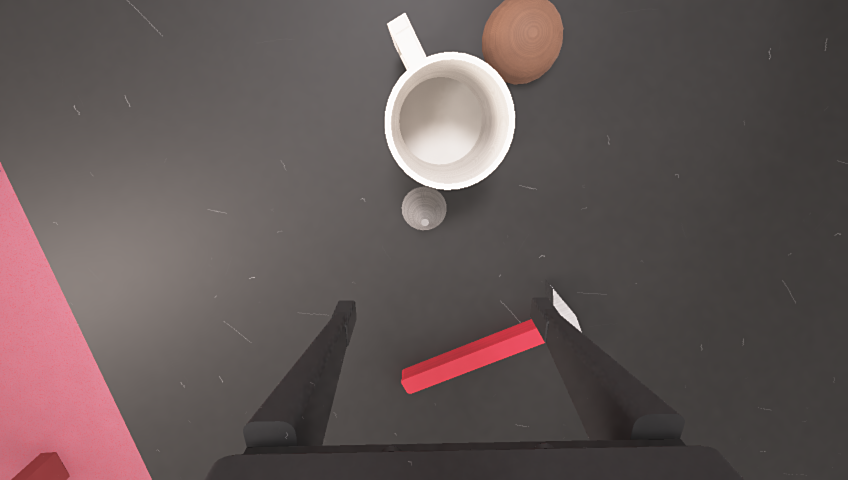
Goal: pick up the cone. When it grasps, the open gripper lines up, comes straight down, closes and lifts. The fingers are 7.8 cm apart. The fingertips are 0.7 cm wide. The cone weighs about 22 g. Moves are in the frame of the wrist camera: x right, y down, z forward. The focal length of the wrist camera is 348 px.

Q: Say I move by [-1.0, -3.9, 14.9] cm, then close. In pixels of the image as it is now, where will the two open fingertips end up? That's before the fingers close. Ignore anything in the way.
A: [377, 231] and [467, 229]

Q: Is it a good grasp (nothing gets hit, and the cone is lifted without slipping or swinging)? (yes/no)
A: no

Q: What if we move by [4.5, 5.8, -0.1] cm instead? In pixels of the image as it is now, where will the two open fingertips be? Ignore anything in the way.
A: [458, 440] and [633, 437]

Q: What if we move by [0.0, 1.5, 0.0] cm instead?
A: [356, 343] and [530, 340]
